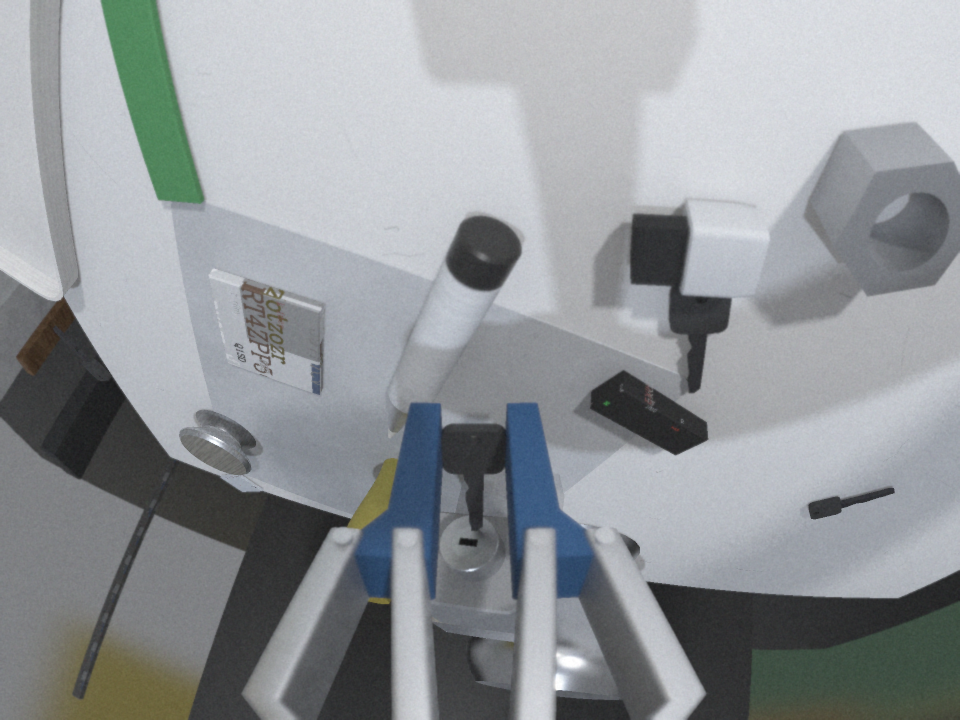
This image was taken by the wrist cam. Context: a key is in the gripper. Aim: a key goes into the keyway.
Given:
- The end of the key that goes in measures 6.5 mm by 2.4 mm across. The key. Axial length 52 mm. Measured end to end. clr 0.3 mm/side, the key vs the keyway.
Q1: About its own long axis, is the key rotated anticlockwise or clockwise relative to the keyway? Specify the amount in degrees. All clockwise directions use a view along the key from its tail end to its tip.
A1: Anticlockwise, 13°
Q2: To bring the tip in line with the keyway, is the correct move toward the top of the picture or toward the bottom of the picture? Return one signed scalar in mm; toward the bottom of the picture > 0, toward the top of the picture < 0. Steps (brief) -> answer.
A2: Tip at (473, 528), keyway at (468, 542)
Gap along the axis ≈ 2.0 mm
Pushed straight in, it lands at (475, 530)
Its miss has a component of 11.1 px toward the top of the picture
Scale that way ≈ 2.48 px/mm
Offset = 11.1 / 2.48 = 4.5 mm
=> 4.5
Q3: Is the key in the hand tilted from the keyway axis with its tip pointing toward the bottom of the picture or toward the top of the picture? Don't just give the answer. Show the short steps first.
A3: Tip at (473, 528)
50 mm back along its center line: (473, 433)
If it were straight, that would be at (432, 463)
The difference has a component of 29.3 px toward the top of the picture
At about 2.92 px/mm, that's 29.3 / 2.92 = 10.0 mm
Its tail end leans asin(10.0 / 50) = 12° that way, so its tip points toward the bottom of the picture
=> Down
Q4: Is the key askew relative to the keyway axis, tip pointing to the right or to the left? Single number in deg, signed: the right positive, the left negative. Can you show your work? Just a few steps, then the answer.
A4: Tip at (473, 528)
50 mm back along its center line: (473, 433)
If it were straight, that would be at (432, 463)
The difference has a component of 38.8 px to the right
At about 3.34 px/mm, that's 38.8 / 3.34 = 11.6 mm
Its tail end leans asin(11.6 / 50) = 13° that way, so its tip points to the left
=> -13
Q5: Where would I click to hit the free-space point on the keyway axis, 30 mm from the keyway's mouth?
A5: (445, 509)
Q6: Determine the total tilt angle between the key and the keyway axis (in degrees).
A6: 18°
